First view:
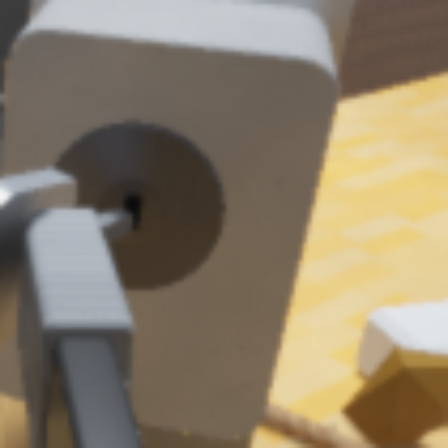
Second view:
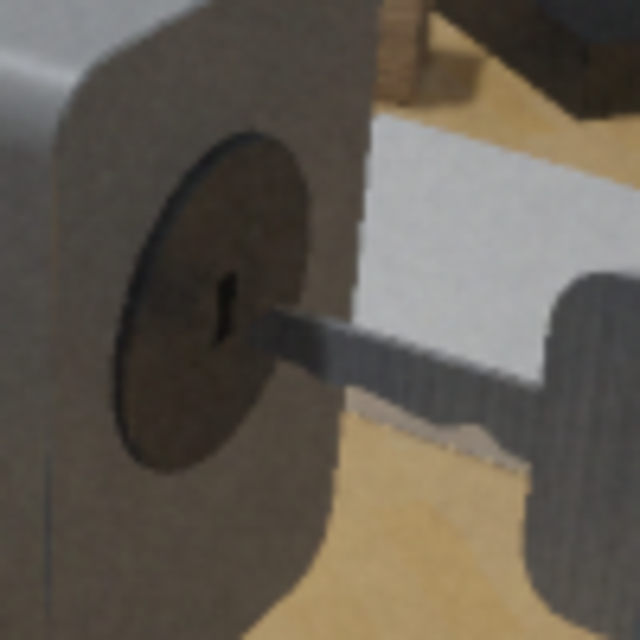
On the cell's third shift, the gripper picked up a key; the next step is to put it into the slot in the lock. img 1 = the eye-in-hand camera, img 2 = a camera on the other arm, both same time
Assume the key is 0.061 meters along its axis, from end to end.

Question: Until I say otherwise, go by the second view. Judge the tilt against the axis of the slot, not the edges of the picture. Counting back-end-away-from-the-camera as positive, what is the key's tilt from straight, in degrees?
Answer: -21 degrees

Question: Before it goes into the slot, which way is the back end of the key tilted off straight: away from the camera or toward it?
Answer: The back end is tilted 21° toward the camera.

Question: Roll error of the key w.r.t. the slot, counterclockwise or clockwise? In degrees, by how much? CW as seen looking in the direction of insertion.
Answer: Hard to tell from this view: somewhere between 37° clockwise and 8° clockwise. I'd look again from closer, or from another side.

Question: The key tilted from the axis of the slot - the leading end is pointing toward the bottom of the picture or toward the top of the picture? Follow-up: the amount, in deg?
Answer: down, 2°

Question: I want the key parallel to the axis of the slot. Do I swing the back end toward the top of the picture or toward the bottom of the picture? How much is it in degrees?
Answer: down, 2°
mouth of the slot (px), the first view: [132, 212]
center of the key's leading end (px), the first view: [124, 225]
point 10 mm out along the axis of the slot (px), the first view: [125, 235]
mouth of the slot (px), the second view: [225, 307]
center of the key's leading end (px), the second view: [257, 334]
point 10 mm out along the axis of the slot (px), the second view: [325, 343]
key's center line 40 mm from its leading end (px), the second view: [617, 453]
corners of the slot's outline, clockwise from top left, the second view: [218, 281], [236, 267], [232, 333], [214, 348]
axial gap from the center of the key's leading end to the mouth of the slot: 3.7 mm
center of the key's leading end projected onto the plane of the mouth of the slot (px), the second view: [220, 321]
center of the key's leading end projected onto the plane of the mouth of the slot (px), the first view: [127, 217]

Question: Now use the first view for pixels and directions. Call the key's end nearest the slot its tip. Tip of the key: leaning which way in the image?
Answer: Right
